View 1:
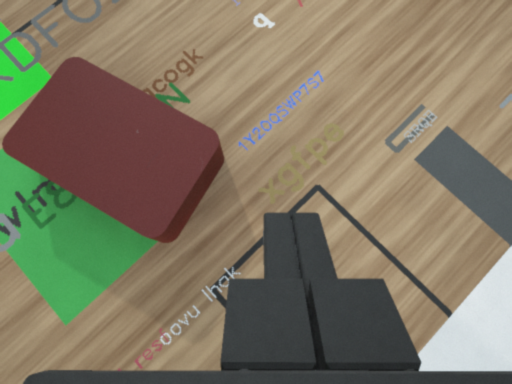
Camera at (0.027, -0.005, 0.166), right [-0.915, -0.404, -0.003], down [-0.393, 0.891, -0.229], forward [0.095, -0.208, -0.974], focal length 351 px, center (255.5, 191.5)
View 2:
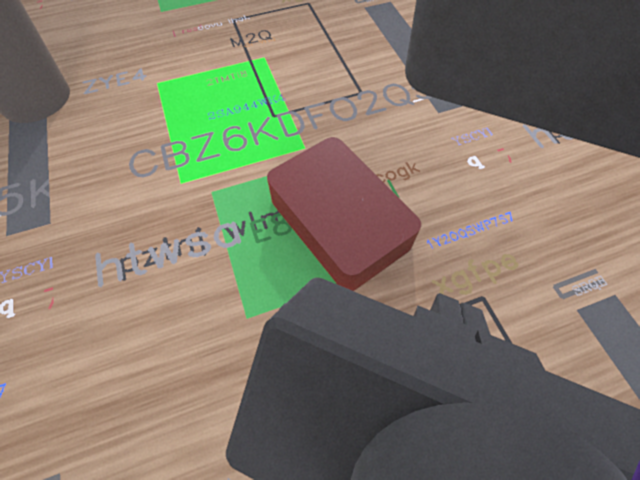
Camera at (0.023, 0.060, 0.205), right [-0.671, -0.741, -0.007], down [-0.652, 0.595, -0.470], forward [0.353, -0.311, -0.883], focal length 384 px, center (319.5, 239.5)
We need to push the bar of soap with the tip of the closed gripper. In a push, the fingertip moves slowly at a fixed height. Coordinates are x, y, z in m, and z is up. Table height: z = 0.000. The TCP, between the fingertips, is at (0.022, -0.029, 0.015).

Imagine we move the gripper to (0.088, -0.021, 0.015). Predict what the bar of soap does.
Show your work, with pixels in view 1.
The push goes from (290, 228) to (145, 183).
In view 1, it goes mostly left.
The center of mass is at (121, 151).
The push's line passes below the center of mass.
Pushing left, below the center of mass, turns it clockwise.
Answer: It slides, and turns clockwise by about 10° (seen from above).

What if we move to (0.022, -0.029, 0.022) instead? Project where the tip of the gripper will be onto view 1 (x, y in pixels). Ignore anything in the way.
(292, 225)

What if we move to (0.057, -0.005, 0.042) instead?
(179, 238)

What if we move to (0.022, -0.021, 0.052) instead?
(292, 234)

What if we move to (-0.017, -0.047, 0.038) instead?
(411, 217)

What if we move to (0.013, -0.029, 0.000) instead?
(305, 239)
